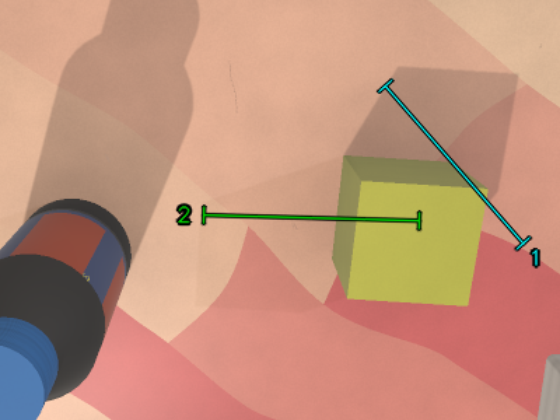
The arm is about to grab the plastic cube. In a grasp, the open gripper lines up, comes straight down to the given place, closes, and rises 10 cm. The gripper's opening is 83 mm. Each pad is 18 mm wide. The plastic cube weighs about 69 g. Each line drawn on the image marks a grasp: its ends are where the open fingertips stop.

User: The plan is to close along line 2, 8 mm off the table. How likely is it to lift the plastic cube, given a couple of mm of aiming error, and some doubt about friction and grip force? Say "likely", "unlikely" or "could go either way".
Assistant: unlikely
